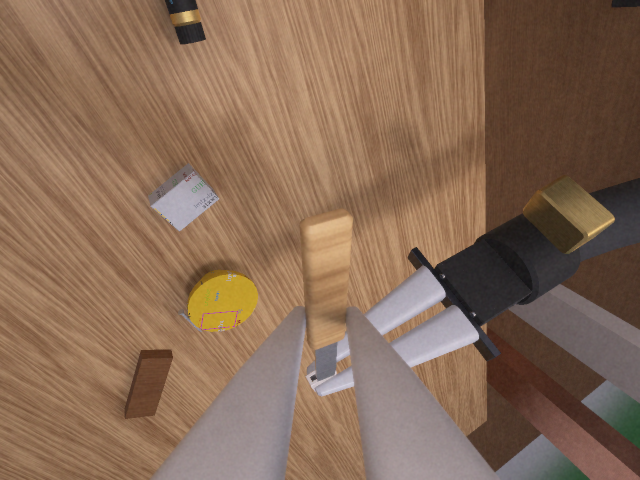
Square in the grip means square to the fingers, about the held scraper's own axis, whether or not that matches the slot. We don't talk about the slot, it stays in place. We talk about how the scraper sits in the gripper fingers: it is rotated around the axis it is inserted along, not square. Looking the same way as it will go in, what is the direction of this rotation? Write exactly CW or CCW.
CCW
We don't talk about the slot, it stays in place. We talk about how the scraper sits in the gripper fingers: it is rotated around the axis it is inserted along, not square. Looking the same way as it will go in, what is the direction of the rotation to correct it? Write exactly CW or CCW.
CW
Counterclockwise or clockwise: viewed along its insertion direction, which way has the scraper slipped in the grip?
It has slipped counterclockwise in the grip.
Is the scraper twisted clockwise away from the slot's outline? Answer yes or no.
Yes
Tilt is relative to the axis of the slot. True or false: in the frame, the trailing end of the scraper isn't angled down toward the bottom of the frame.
True
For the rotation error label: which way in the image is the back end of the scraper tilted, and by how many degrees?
Right, 3°
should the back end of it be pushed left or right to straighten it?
left
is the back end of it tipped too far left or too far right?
right
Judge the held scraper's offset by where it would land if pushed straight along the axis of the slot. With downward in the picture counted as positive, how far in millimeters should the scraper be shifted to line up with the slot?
-3.6 mm
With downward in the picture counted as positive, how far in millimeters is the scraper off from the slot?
+3.6 mm
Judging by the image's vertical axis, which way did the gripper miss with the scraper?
Down
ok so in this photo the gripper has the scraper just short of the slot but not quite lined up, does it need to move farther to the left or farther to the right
farther to the left
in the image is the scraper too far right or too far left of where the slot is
too far right
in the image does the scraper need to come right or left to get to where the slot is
left
